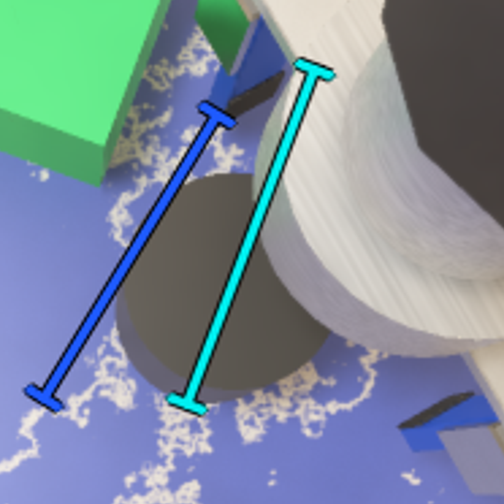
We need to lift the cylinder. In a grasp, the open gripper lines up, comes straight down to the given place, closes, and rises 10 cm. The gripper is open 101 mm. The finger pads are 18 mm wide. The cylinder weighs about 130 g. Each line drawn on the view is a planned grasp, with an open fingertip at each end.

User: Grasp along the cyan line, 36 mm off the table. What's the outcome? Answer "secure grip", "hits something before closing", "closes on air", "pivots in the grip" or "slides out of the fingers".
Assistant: secure grip
